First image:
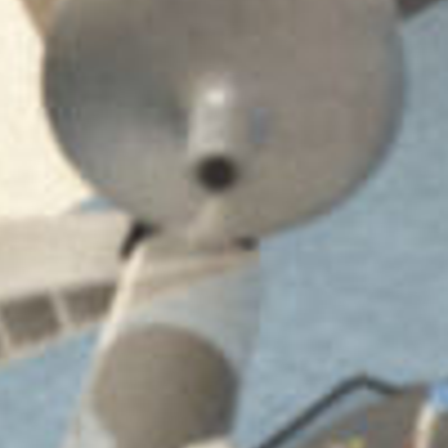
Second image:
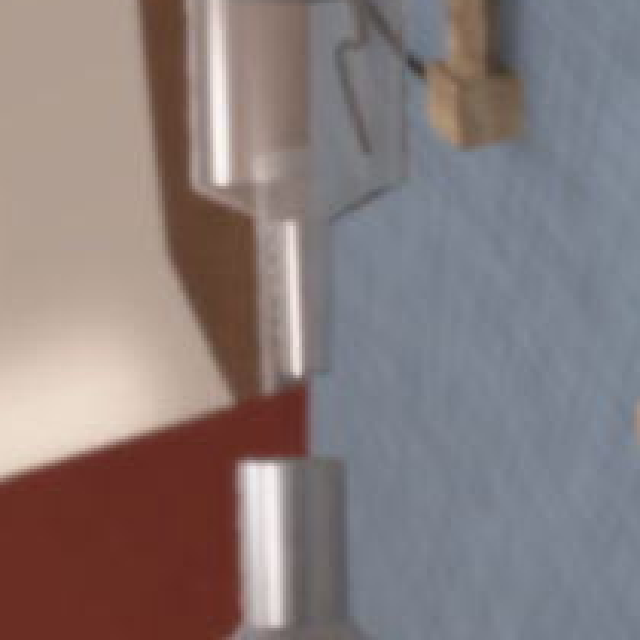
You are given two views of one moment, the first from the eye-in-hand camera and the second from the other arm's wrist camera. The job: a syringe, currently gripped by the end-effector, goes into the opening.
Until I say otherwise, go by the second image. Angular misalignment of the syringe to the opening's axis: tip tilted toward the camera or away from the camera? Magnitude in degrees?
away, 9°

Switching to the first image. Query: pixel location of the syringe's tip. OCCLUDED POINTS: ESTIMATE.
(219, 212)

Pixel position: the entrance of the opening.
(217, 174)

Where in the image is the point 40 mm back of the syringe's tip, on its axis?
(156, 419)

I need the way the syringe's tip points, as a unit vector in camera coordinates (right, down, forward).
[0.18, -0.76, 0.62]

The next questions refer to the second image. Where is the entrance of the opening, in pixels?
(291, 458)

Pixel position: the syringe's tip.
(306, 372)

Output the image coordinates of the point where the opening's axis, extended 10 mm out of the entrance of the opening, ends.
(287, 338)

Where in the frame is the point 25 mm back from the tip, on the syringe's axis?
(298, 73)

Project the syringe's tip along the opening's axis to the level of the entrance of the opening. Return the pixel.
(309, 458)

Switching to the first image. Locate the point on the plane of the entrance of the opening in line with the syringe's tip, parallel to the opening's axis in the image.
(220, 183)
